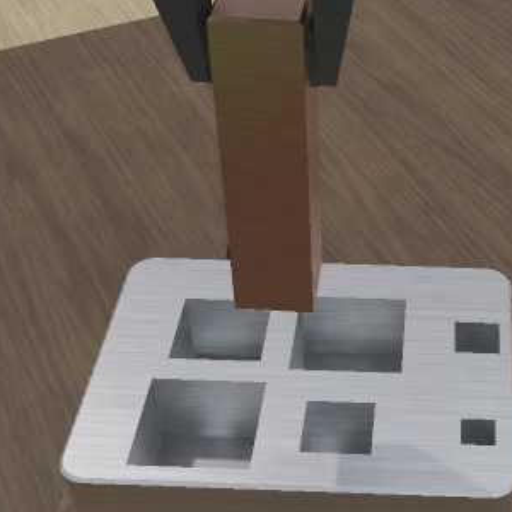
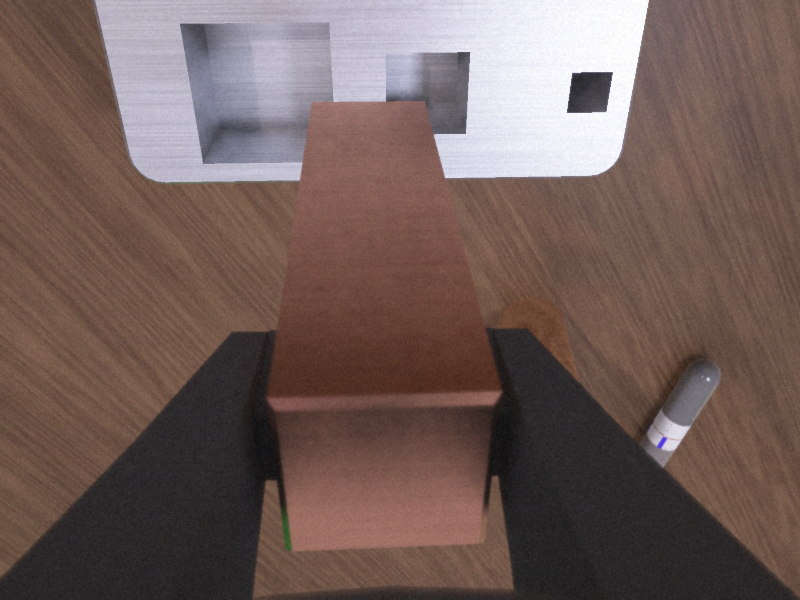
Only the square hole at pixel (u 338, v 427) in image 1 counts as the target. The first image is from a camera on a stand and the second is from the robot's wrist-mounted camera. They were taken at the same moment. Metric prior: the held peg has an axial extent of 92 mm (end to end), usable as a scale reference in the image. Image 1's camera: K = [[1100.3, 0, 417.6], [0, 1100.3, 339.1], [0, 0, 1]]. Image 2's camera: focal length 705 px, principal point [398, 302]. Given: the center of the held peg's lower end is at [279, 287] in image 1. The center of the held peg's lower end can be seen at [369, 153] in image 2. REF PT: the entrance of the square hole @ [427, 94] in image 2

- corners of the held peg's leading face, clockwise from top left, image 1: [250, 263], [318, 267], [310, 312], [238, 308]
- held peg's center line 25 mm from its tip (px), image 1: [275, 220]
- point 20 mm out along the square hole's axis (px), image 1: [336, 383]
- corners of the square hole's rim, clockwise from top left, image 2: [385, 53], [470, 52], [466, 133], [386, 134]
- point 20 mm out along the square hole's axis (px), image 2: [432, 118]
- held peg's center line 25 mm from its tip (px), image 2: [371, 205]
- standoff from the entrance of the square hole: 55 mm
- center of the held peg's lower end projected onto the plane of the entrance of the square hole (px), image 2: [369, 78]
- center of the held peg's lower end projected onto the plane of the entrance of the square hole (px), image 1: [291, 414]

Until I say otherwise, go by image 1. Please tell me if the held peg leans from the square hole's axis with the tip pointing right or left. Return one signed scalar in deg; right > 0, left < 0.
-1

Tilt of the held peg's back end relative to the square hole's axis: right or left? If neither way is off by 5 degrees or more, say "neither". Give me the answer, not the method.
neither

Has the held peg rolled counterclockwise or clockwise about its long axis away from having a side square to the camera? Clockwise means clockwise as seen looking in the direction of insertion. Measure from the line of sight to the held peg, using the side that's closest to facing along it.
clockwise

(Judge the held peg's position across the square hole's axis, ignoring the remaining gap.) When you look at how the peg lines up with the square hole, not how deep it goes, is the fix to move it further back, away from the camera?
No

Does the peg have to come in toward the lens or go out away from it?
in
